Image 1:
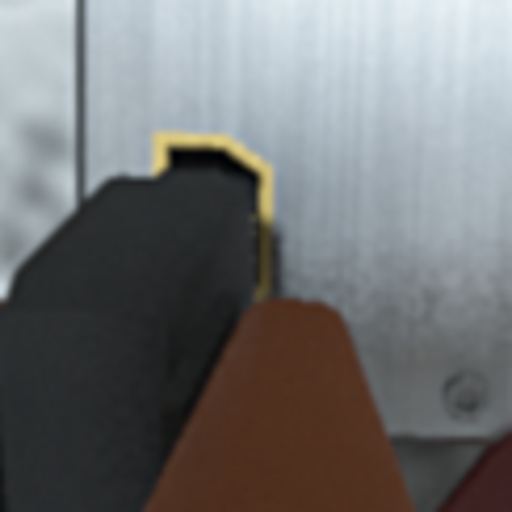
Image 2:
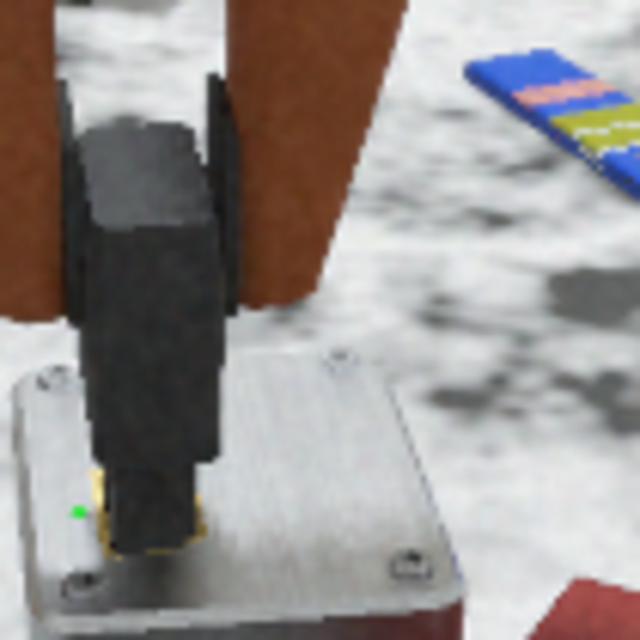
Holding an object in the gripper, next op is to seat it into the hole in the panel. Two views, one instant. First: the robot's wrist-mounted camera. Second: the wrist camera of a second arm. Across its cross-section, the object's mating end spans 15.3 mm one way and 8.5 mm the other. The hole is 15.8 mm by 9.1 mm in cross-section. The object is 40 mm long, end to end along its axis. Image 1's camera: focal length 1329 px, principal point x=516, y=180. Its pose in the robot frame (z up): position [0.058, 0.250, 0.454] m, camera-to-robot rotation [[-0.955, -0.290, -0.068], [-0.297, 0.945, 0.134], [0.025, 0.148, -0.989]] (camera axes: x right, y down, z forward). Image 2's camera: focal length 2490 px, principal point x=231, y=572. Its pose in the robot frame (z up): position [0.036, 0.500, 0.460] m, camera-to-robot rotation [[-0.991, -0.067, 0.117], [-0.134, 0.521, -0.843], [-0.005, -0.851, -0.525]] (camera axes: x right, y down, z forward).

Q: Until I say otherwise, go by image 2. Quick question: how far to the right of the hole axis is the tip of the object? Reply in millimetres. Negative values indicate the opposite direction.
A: +0.2

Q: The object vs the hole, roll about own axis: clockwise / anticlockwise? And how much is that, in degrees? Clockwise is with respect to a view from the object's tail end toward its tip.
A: 0.7° anticlockwise

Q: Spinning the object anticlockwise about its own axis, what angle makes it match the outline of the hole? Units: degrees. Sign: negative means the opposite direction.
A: -0.7

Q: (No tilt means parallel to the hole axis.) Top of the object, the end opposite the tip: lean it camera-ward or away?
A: Away

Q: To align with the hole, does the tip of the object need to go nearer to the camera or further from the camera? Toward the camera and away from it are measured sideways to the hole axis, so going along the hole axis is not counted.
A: further

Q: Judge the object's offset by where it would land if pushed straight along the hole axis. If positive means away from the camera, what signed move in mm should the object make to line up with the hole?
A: +1.6 mm

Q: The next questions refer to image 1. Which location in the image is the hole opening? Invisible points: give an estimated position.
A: x=212, y=228

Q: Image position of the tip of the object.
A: x=210, y=247

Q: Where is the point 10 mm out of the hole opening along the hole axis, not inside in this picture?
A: x=189, y=249

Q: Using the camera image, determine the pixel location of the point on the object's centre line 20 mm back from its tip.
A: x=158, y=329

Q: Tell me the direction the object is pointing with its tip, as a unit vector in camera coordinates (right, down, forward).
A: [-0.02, -0.28, 0.96]

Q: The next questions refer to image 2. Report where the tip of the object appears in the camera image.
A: x=150, y=507

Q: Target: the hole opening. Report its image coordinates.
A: x=148, y=509

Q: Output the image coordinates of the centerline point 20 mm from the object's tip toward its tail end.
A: x=147, y=347

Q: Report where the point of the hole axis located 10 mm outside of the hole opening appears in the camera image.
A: x=146, y=425

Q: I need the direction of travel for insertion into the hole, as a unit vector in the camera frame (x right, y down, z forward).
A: [0.00, 0.85, 0.53]

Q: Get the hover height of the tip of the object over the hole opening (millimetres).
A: 1.2

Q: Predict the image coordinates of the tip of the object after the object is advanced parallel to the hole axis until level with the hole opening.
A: x=150, y=517

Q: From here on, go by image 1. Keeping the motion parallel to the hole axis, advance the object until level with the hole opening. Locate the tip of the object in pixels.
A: x=212, y=245

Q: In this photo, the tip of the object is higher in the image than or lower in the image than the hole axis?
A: lower

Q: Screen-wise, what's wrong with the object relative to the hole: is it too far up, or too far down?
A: It's too far down on the screen.
